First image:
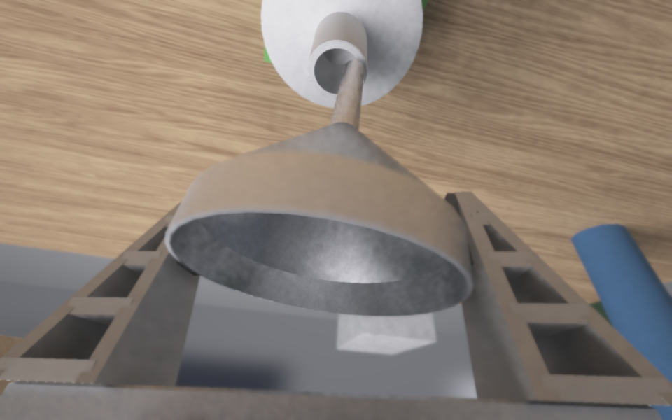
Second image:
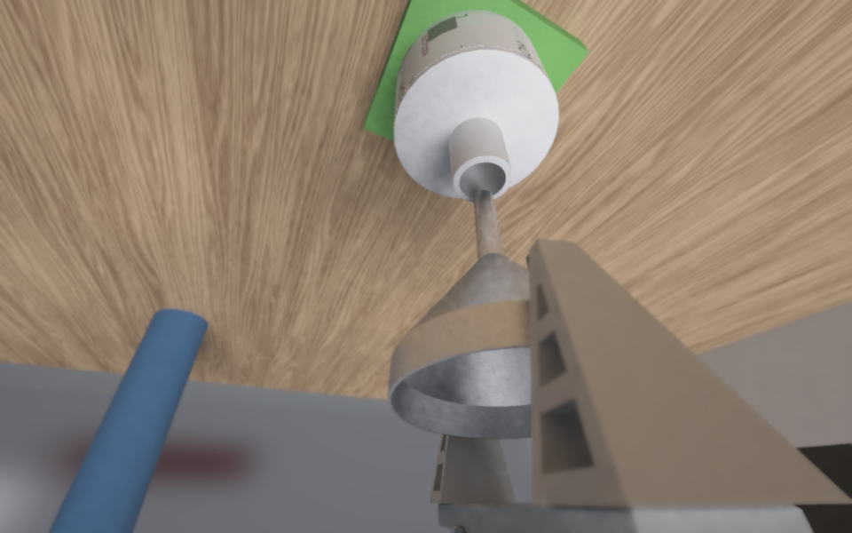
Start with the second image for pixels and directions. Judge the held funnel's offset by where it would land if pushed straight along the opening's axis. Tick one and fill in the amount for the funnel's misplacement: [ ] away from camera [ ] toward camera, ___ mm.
Away from camera, 6.9 mm
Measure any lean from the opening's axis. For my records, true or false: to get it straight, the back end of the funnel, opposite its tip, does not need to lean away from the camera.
False
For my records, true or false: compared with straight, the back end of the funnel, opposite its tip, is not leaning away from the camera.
True
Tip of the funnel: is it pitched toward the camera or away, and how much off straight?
Away, 5°
